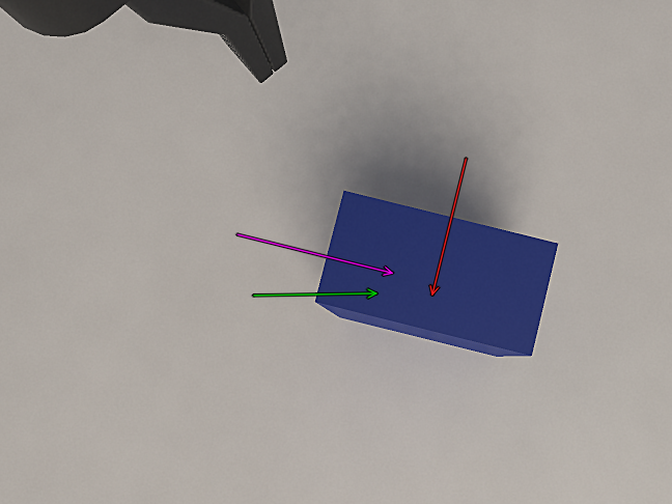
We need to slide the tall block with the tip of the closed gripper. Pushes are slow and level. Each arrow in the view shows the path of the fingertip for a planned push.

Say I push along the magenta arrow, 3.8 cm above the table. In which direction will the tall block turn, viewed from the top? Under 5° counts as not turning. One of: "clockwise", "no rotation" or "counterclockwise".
no rotation
